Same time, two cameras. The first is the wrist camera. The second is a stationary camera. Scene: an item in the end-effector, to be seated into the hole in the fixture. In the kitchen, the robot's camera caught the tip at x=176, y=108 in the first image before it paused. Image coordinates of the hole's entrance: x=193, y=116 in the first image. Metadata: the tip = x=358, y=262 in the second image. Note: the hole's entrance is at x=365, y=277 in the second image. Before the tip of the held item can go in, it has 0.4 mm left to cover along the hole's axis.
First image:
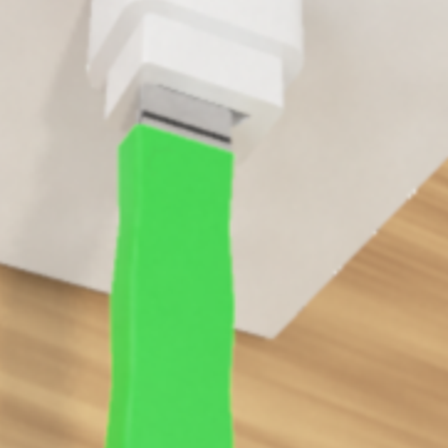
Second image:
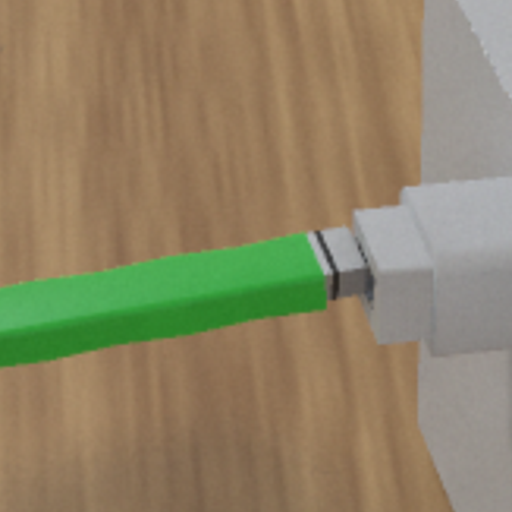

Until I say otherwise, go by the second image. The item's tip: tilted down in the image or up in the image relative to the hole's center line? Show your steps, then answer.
Tip at x=358, y=262
30 mm back along its center line: x=93, y=311
If it were straight, that would be at x=91, y=291
The difference has a component of 19.9 px down in the image
At about 9.23 px/mm, that's 19.9 / 9.23 = 2.2 mm
Its back end leans asin(2.2 / 30) = 4° that way, so its tip points up in the image
=> Up

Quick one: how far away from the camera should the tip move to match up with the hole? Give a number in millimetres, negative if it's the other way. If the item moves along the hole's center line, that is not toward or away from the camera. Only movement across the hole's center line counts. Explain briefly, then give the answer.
The second image: tip at x=358, y=262, hole at x=365, y=277
The first image: tip at x=176, y=108, hole at x=193, y=116
Let g be the gap along the axis, d the offset away from the second image's camera, and s the offset downward in the second image
s ≈ -1.7 mm
In the second image it looks 0.6 mm out along the axis: 0.98 g + 0.18 d = 0.6
In the first image it looks -1.5 mm across the axis (right is positive): -0.99 d + 0.11 s = -1.5
Solving: g = 0.4 mm, d = 1.3 mm
=> -1.3

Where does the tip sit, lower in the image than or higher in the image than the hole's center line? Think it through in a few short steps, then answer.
Tip at x=358, y=262, hole at x=365, y=277
Gap along the axis ≈ 0.4 mm
Pushed straight in, it lands at x=362, y=262
Its miss has a component of 15.2 px up in the image
Scale that way ≈ 9.1 px/mm
Offset = 15.2 / 9.1 = 1.7 mm
=> Higher
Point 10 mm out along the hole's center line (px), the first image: x=191, y=202
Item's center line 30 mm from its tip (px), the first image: x=170, y=407
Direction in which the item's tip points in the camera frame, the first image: [0.02, -0.85, 0.52]
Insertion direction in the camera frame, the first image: [0.03, -0.81, 0.58]
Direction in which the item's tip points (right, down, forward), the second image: [0.97, -0.15, 0.21]
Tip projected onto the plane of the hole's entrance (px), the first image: x=177, y=105

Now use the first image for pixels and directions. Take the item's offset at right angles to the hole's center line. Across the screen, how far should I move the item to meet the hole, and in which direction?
1.5 mm to the right
